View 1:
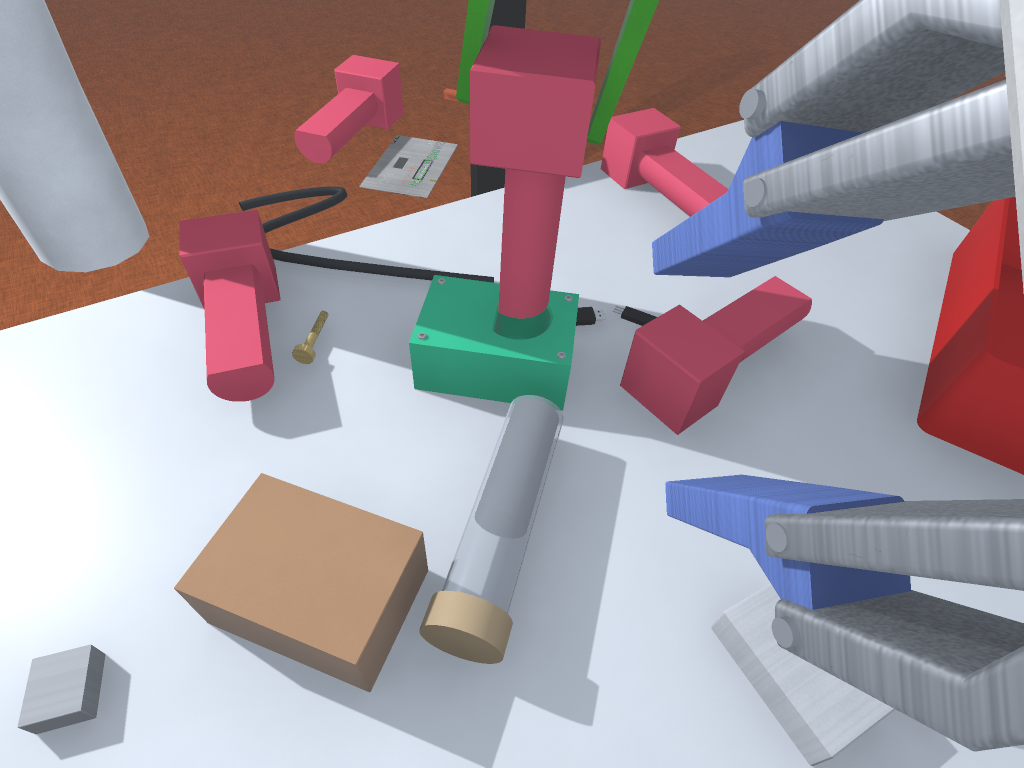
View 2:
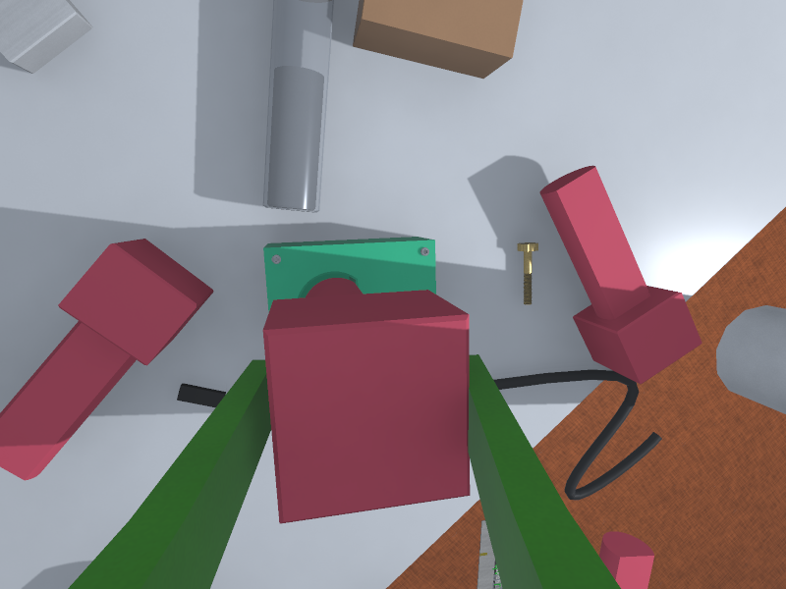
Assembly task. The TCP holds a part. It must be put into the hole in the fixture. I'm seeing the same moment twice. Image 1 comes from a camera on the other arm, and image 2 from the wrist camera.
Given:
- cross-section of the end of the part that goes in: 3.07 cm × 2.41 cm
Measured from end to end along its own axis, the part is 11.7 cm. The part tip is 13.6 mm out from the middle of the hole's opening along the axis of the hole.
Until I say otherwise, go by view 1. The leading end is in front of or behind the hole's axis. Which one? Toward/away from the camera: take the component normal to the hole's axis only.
in front
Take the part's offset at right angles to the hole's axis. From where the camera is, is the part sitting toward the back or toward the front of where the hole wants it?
front
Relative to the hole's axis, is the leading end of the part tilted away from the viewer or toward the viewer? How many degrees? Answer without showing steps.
0°
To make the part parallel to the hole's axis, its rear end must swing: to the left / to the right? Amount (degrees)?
0°
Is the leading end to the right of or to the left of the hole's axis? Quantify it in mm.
left, 0.3 mm
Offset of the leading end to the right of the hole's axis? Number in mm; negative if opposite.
-0.3
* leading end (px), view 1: [519, 297]
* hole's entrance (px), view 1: [518, 315]
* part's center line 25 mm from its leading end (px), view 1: [522, 258]
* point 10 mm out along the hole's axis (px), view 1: [519, 300]
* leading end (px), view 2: [336, 310]
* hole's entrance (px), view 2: [334, 309]
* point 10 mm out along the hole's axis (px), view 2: [336, 313]
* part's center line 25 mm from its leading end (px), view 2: [341, 323]
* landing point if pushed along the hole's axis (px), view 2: [334, 305]
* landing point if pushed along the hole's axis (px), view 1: [517, 317]
